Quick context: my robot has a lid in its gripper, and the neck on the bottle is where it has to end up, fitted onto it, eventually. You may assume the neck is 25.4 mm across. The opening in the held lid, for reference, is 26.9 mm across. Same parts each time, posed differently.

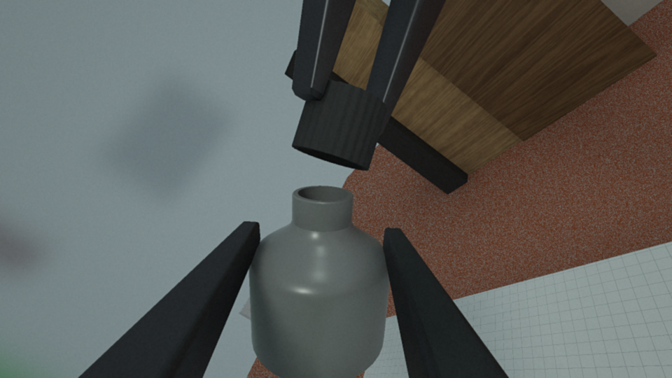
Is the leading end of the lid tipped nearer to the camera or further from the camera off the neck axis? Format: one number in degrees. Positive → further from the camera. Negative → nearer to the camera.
-15
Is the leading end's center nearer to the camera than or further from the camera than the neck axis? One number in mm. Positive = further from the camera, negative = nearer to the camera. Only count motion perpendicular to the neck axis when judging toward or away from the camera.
-2
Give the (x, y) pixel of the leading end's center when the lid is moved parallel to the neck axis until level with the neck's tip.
[328, 194]

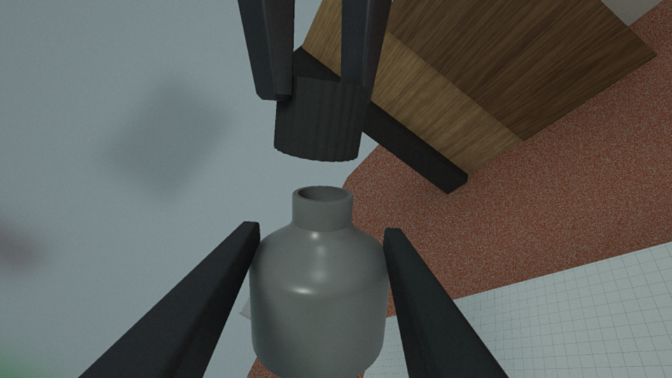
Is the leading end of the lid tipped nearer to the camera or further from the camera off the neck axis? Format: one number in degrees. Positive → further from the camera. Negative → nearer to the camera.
5
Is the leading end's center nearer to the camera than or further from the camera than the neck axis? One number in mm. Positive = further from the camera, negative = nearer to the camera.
-7
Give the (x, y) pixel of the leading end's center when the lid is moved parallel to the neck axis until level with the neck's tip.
[315, 197]

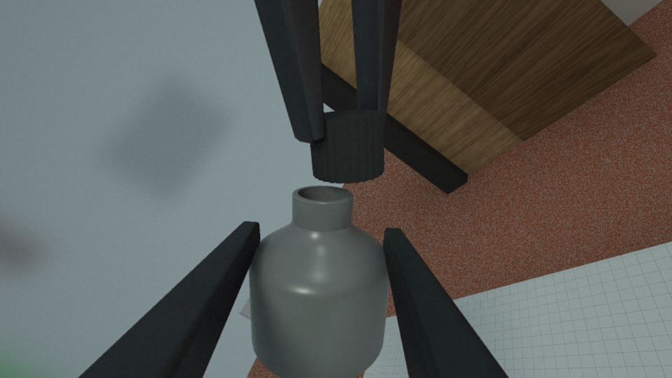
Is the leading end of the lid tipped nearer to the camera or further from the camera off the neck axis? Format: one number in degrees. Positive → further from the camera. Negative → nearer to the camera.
6
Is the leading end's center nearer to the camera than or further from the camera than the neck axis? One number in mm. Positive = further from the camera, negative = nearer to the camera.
11
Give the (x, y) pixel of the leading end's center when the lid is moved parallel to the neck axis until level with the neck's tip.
[347, 187]

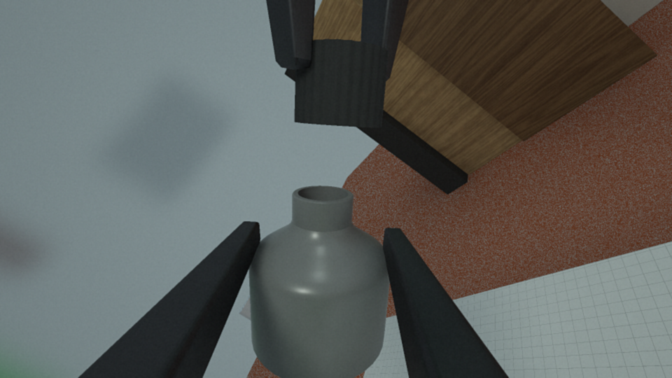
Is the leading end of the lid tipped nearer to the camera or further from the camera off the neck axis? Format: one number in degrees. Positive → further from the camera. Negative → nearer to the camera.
-1
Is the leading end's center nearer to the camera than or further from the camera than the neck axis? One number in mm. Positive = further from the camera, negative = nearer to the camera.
-8
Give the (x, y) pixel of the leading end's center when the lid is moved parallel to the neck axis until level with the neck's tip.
[334, 199]
